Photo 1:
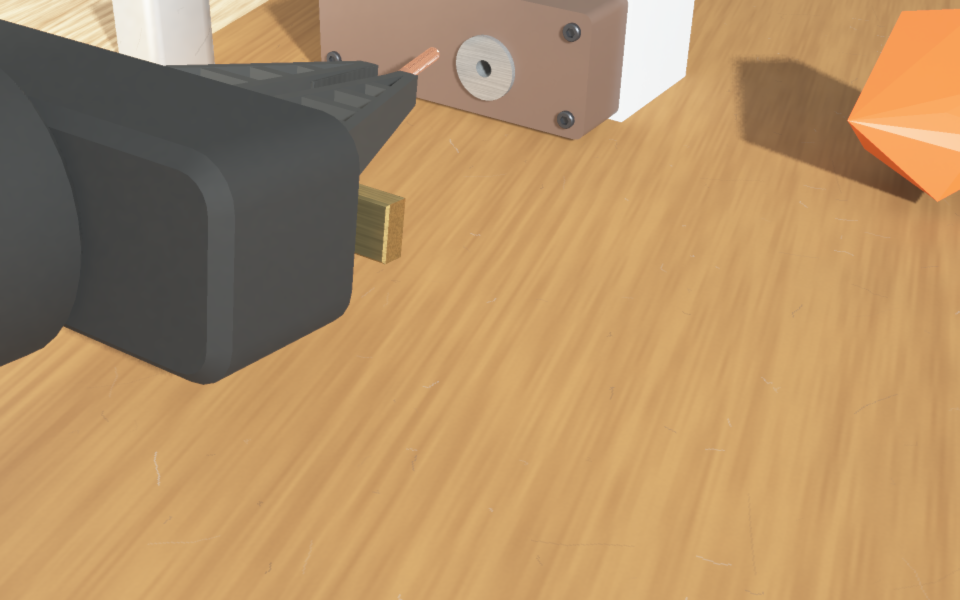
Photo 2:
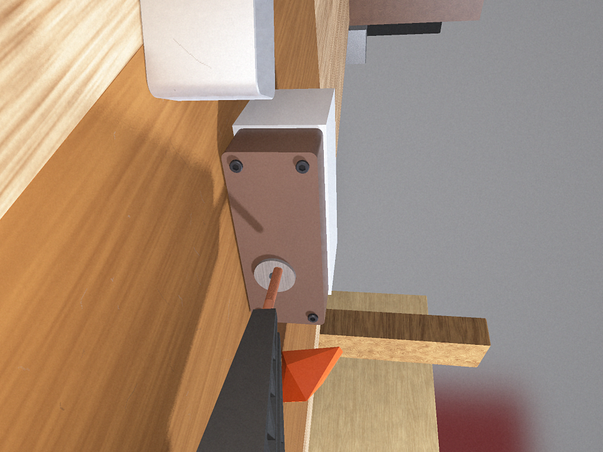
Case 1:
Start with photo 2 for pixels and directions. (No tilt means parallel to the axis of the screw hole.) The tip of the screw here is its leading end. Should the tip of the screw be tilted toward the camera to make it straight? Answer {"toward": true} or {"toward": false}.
{"toward": false}
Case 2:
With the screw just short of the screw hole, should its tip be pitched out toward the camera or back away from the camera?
Back away from the camera
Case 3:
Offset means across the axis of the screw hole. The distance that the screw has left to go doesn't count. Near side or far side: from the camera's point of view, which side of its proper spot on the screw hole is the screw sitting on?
Near side
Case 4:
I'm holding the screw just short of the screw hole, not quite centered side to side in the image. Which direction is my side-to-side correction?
Leftward.
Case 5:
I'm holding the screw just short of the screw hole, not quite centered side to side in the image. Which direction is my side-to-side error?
Rightward.
